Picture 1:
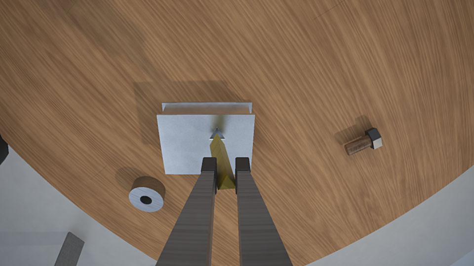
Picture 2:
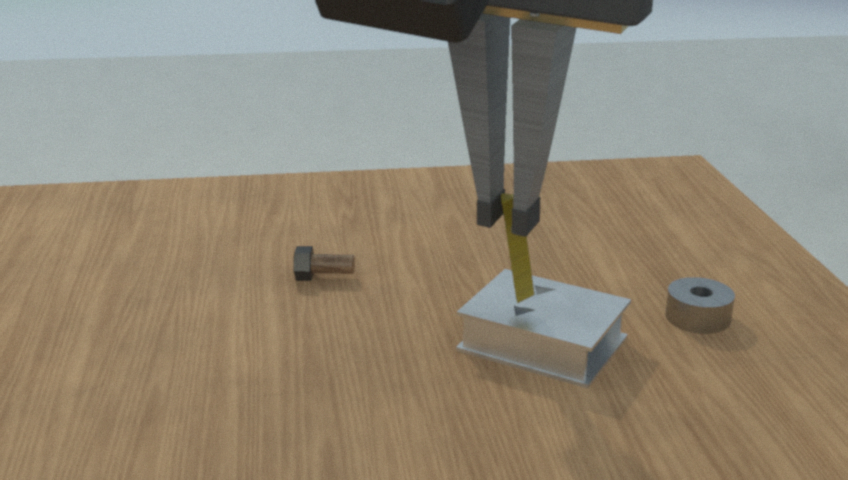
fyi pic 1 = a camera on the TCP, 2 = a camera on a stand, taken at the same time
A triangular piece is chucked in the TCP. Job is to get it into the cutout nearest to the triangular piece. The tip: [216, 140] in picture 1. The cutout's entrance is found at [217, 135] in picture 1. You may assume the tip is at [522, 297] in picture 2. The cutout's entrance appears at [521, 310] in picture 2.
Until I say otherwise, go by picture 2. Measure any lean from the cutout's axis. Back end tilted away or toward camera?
toward
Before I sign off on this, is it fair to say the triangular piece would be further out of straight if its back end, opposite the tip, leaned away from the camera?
No
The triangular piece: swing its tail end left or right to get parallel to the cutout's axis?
right
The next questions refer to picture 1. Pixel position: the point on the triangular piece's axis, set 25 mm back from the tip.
[220, 154]
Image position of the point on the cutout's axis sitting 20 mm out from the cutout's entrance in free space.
[216, 148]
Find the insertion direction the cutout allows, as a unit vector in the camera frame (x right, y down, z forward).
[-0.05, -0.53, 0.85]
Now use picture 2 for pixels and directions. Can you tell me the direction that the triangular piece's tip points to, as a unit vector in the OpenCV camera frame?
[0.17, 0.87, 0.47]
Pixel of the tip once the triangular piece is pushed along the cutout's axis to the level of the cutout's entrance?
[521, 310]
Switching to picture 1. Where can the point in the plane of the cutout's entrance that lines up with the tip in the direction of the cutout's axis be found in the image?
[216, 135]
